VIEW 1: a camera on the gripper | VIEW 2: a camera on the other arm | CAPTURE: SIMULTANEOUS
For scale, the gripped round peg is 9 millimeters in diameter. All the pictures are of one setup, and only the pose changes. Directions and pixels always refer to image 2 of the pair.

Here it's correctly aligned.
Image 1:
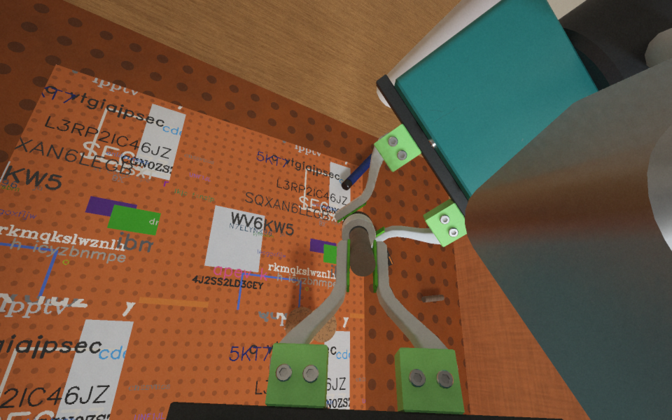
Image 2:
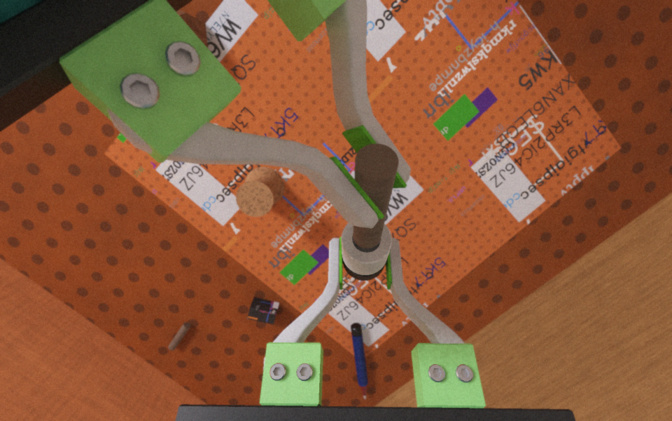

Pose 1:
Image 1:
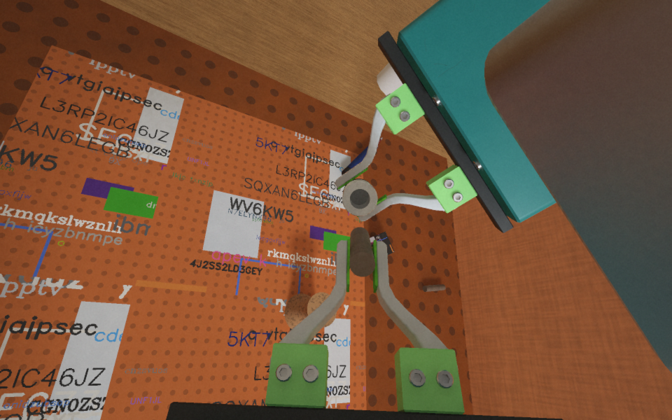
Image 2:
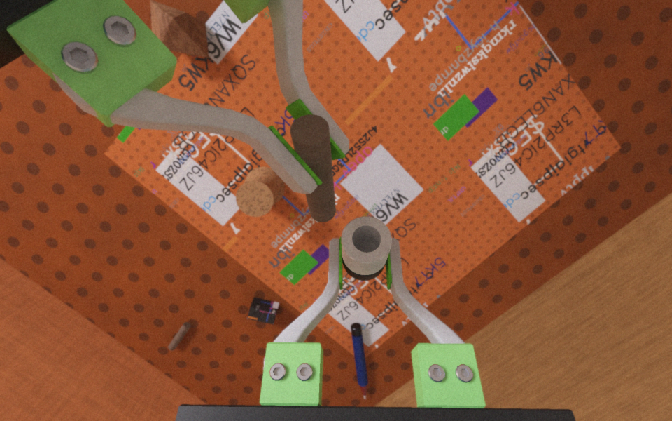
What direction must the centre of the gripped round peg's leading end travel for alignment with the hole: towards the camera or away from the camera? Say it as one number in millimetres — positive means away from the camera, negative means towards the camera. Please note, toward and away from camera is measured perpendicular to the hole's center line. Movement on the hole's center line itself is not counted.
-10.6

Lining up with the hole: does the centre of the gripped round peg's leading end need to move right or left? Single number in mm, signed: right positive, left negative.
14.3
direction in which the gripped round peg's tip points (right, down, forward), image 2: [0.04, 0.46, 0.89]

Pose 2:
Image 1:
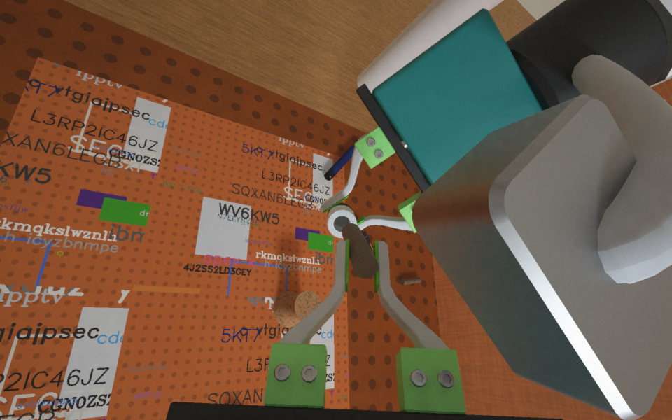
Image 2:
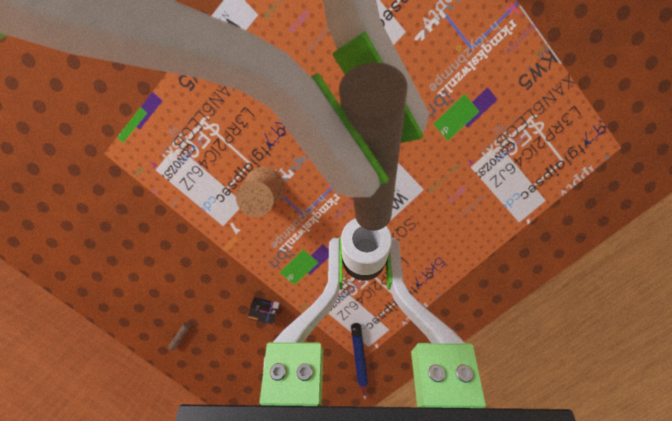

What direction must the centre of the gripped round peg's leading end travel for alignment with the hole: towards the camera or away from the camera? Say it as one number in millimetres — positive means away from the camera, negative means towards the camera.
4.0

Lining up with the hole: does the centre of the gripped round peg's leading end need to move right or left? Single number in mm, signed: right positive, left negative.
-0.9
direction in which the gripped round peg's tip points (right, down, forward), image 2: [0.11, 0.42, 0.90]
